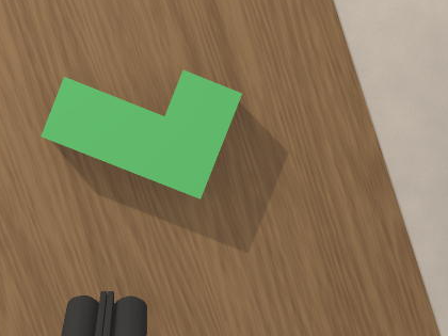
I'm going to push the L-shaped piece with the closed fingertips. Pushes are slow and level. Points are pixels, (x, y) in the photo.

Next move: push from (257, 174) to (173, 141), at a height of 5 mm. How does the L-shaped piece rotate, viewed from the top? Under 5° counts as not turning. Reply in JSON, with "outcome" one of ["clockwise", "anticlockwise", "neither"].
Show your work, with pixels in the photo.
In the photo, it goes mostly left.
The center of mass is at (148, 131).
The push's line passes through the center of mass.
Pushing left, through the center of mass, slides it with almost no turn.
Answer: {"outcome": "neither"}
